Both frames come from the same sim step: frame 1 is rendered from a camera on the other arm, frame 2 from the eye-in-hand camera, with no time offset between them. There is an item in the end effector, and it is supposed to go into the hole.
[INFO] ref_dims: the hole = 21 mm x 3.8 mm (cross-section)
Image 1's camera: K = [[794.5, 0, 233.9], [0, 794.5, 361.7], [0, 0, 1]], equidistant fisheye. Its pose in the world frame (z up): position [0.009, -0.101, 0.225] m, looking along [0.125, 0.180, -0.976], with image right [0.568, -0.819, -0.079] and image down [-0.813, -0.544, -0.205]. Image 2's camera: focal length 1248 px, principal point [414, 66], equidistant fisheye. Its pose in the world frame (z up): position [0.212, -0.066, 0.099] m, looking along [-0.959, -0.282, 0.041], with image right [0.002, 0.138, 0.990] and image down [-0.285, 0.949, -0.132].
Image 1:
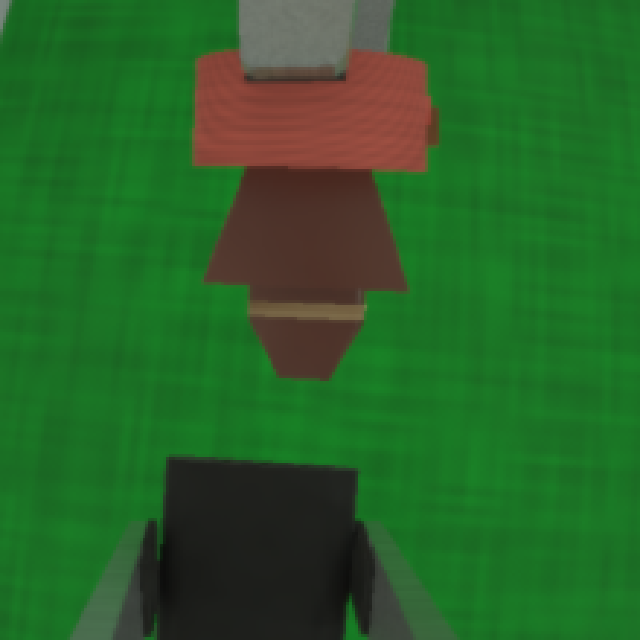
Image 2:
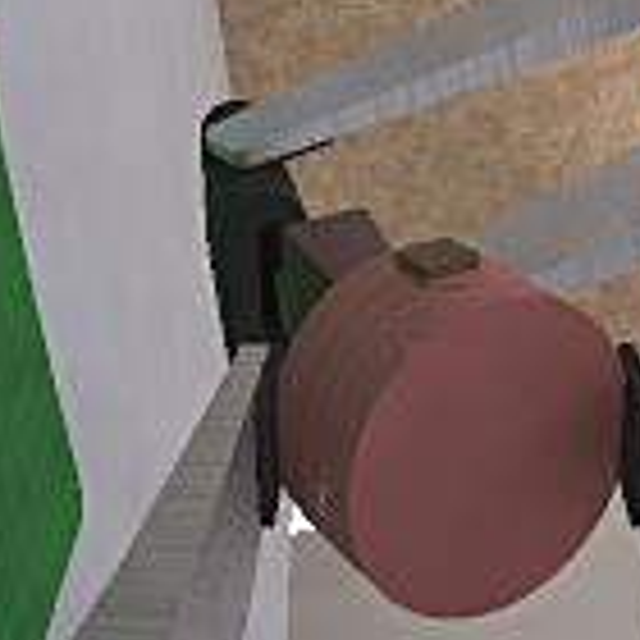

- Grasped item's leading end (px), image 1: [303, 378]
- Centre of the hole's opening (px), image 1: [270, 464]
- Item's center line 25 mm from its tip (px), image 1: [308, 240]
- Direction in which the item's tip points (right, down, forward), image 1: [-0.01, 0.97, 0.24]
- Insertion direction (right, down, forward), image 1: [-0.06, 1.00, -0.06]
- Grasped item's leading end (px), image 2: [283, 297]
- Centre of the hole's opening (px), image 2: [272, 287]
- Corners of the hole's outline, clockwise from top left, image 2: [256, 227], [280, 226], [286, 345], [263, 347]
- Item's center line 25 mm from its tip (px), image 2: [363, 362]
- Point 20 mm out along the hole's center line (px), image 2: [287, 340]
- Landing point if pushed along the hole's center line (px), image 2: [271, 258]
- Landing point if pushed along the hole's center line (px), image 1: [298, 466]

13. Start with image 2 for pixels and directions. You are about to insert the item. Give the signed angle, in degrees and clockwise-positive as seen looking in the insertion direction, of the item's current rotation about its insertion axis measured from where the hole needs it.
-3°

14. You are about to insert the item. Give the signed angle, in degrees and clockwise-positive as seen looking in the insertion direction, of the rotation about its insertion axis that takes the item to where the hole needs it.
+3°

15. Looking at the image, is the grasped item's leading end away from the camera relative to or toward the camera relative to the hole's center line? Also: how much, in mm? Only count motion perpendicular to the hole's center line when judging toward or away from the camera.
4.9 mm toward

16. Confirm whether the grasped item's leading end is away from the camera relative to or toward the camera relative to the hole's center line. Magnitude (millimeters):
4.9 mm toward

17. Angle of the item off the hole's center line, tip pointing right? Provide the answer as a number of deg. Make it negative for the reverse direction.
-17

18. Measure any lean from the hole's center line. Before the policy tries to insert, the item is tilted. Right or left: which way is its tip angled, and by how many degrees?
Left, 17 degrees

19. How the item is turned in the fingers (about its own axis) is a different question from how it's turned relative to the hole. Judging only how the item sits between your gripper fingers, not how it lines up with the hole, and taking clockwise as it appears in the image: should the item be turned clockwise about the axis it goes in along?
Yes

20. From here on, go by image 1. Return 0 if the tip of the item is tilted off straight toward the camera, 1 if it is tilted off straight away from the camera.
1

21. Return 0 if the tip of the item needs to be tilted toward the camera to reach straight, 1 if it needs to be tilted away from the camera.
0

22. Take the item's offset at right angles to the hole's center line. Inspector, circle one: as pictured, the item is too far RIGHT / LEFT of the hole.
Right

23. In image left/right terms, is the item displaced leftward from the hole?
No
